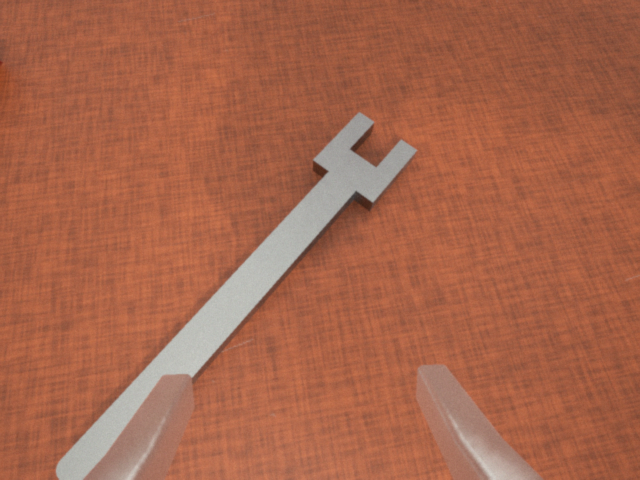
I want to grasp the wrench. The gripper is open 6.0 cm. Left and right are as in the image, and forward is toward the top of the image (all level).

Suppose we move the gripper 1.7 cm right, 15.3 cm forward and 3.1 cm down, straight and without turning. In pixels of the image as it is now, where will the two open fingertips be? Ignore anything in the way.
[283, 53] and [404, 53]

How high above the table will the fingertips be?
6.5 cm

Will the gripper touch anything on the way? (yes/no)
no

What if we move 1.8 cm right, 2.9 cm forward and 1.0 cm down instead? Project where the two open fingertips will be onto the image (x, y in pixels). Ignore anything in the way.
[269, 295] and [454, 290]

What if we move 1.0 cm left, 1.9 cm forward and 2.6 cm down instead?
[190, 333] and [362, 327]

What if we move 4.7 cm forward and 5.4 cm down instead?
[240, 275] and [374, 271]
